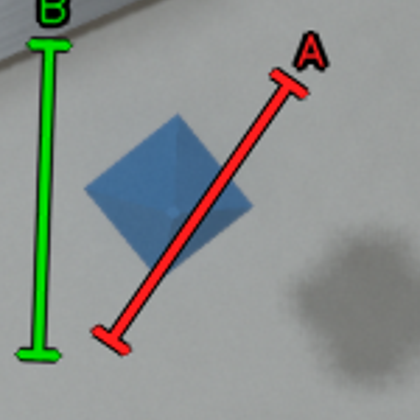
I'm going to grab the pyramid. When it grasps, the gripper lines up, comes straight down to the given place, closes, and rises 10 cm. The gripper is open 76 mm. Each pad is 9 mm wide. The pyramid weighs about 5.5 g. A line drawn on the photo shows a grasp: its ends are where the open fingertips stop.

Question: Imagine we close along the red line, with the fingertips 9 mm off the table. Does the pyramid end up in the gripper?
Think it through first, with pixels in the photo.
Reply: Open fingertips: (111, 340) and (289, 83)
Way in: clear.
The fingers overlap it by 9 mm from their tips.
They meet a corner or a slope.
That's too steep for friction to hold.
Answer: No
